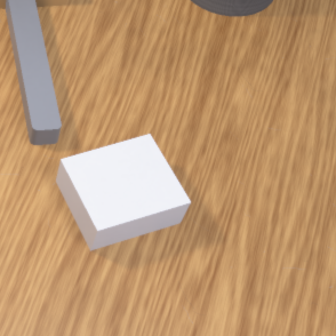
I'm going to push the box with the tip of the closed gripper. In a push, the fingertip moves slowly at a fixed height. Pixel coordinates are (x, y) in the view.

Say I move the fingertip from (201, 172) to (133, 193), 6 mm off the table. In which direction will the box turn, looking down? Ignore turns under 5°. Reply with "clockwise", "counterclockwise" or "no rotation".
no rotation
